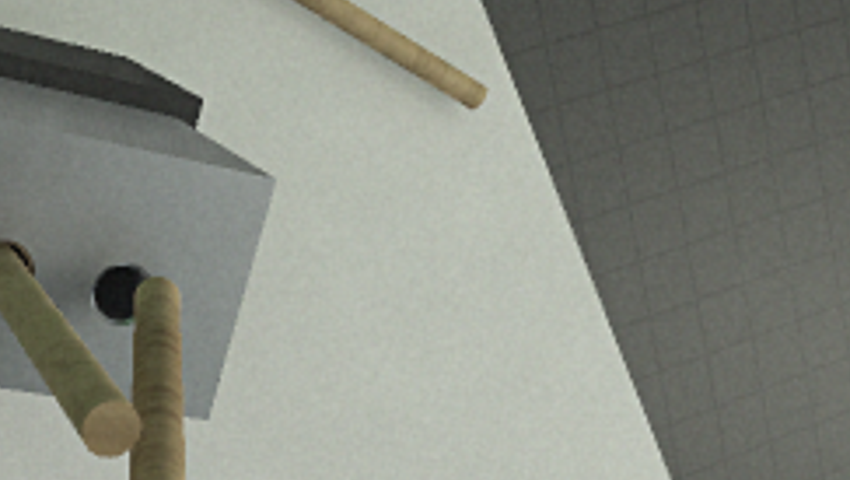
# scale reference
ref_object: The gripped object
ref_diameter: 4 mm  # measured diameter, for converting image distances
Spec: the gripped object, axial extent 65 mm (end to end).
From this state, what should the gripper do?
Swing the gripped object's rear end 16° right and 6° up in the image, pivoting on its leading end. Shift the gripped object 2.6 mm left. Then push it straight in.

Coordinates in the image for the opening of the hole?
(122, 294)

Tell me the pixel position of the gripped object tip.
(157, 297)

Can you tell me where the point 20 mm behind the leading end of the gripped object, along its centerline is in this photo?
(157, 398)

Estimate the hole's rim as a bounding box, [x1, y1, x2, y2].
[95, 267, 149, 321]

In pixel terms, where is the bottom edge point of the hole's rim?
(122, 321)

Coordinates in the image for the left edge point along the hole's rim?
(95, 297)

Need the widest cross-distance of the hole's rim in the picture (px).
57

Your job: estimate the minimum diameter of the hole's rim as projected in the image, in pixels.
52

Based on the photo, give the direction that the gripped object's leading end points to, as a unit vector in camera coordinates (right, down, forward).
[0.00, -0.42, 0.91]

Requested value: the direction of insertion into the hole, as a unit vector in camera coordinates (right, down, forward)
[-0.28, -0.32, 0.91]

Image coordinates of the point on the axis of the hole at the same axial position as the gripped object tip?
(129, 302)

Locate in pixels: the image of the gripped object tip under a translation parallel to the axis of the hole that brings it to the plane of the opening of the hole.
(149, 289)

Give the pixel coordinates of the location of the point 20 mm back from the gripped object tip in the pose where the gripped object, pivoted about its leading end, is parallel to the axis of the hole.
(230, 371)
